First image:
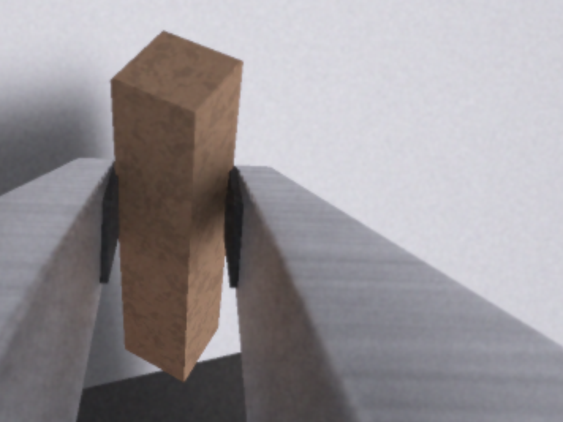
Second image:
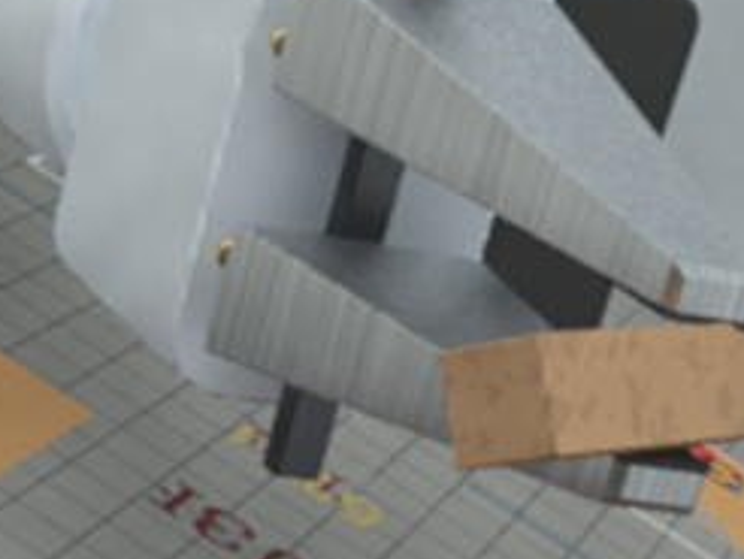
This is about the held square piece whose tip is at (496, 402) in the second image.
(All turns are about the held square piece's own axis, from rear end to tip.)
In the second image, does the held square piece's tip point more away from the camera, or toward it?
toward
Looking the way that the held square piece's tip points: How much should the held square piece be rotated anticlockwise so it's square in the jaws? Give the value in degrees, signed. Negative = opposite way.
29.4
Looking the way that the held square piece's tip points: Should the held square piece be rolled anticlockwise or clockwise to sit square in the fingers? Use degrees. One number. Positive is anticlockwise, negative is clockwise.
29.4
